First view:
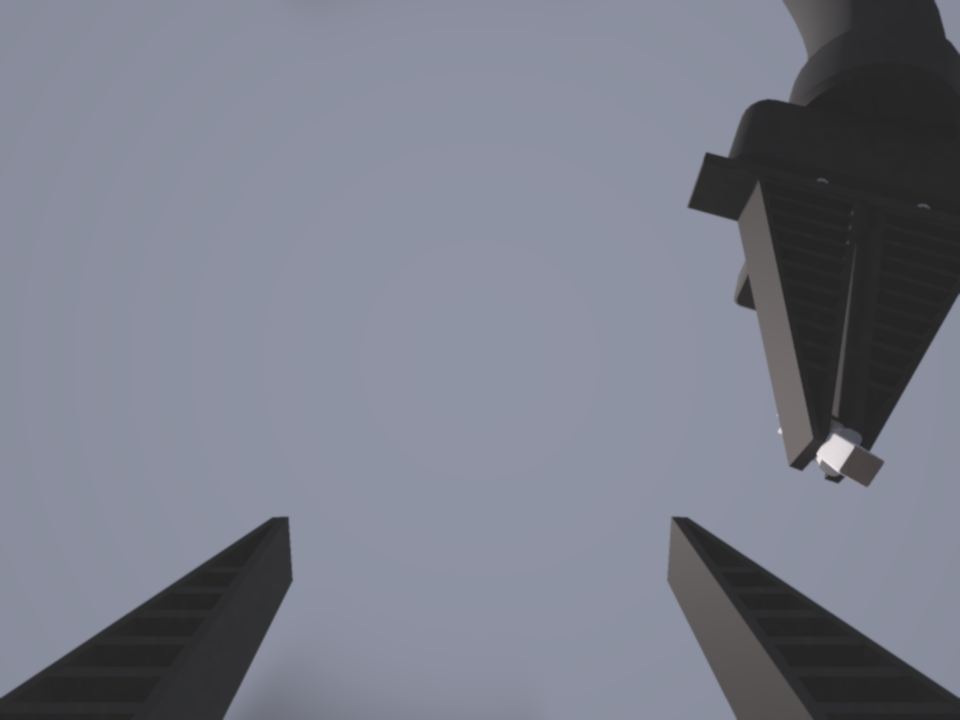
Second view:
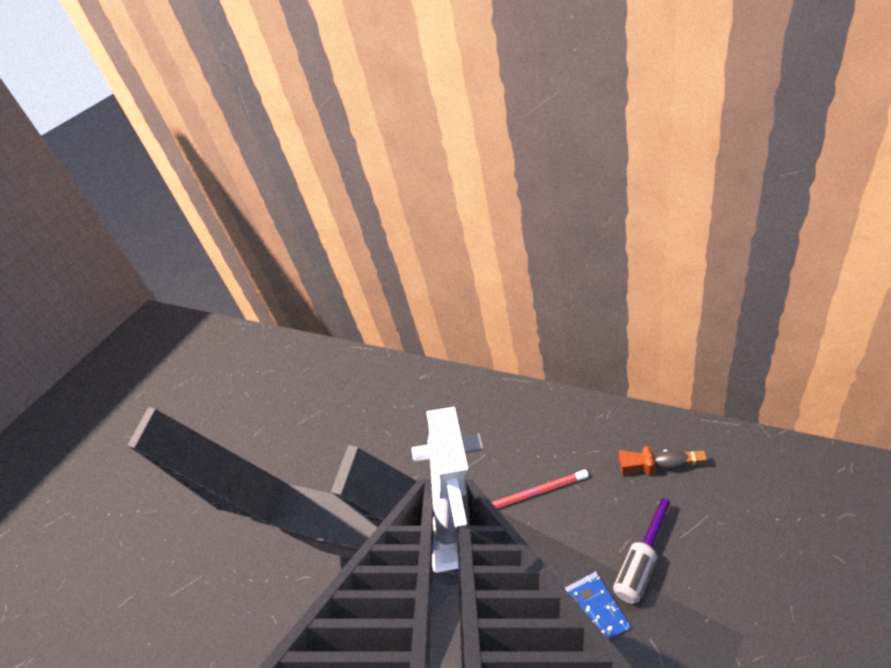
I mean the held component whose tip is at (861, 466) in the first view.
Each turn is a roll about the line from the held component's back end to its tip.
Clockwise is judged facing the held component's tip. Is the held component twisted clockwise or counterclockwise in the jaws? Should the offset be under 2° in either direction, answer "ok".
Clockwise

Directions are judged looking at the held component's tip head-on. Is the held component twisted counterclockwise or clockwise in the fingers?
Clockwise

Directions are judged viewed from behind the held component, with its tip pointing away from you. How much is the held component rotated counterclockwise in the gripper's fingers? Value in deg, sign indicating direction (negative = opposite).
10

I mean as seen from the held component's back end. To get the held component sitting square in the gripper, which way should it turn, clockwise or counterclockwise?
Clockwise

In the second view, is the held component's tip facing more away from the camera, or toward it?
Away
